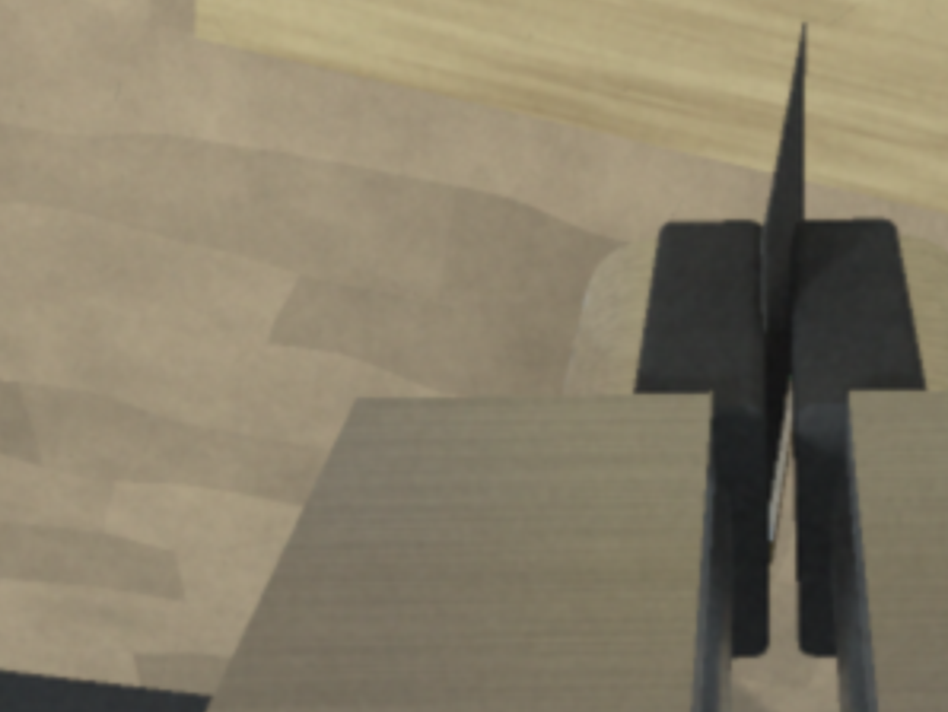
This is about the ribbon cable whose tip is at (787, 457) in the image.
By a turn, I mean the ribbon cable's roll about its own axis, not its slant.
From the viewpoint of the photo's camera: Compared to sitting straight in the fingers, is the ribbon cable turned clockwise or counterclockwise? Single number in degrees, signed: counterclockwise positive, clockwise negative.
-8
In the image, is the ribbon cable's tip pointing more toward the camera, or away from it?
Away
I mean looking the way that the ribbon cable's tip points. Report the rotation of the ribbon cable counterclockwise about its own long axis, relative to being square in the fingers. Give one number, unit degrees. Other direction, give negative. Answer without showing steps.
-8
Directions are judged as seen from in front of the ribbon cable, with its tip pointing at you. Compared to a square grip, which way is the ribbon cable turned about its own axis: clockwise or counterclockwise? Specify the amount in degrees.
8 deg counterclockwise
